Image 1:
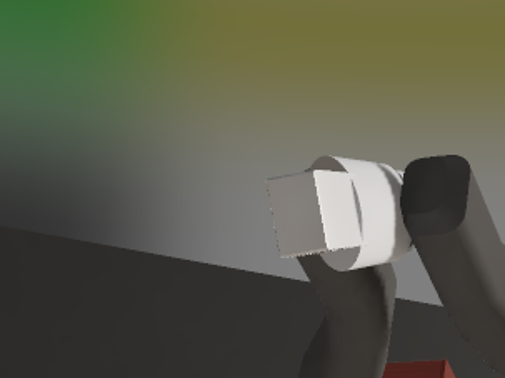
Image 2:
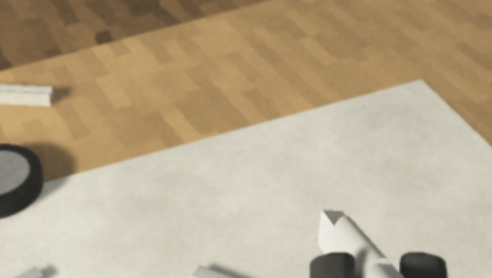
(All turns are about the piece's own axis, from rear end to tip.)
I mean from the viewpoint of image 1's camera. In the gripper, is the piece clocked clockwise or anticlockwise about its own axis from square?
Anticlockwise
